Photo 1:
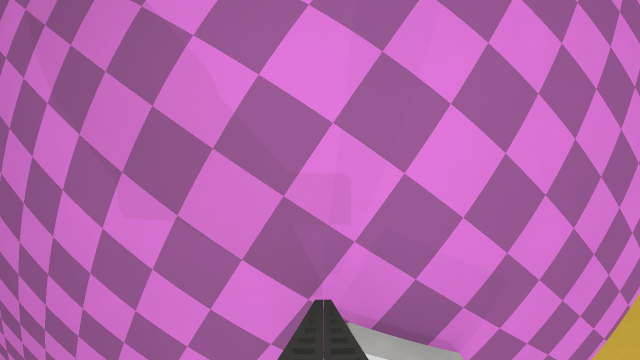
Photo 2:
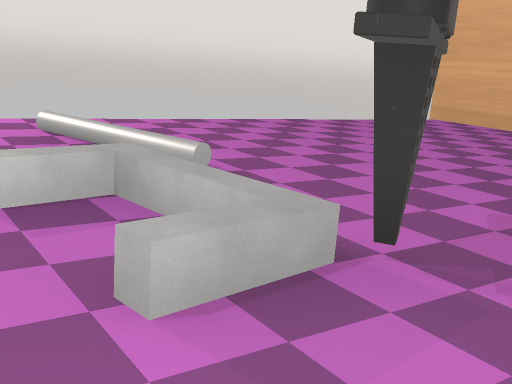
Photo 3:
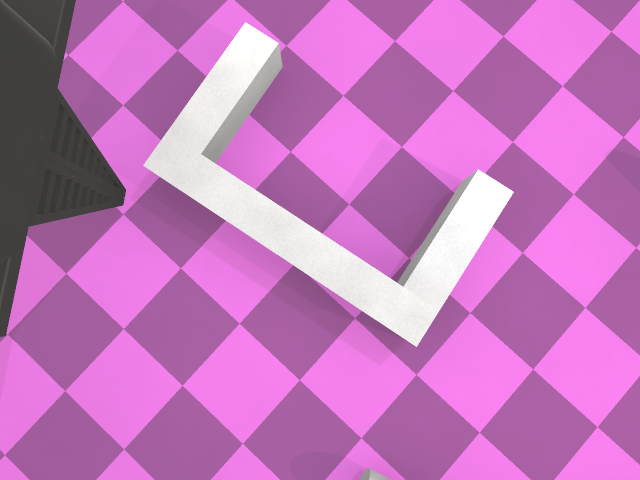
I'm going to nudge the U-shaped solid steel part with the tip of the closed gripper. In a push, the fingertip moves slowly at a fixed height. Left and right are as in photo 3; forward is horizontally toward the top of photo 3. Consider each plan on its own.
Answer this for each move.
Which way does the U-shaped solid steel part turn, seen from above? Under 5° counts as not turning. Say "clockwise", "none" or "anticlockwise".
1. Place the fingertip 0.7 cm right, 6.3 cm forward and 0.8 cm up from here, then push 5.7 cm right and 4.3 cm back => none
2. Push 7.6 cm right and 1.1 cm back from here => clockwise
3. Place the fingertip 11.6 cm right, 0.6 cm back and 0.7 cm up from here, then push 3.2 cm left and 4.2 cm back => clockwise
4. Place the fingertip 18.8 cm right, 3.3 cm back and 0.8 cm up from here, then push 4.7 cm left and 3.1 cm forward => anticlockwise
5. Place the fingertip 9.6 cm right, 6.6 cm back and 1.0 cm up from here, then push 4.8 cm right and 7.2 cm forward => anticlockwise
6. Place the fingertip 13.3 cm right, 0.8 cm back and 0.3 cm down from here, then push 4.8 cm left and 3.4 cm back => clockwise
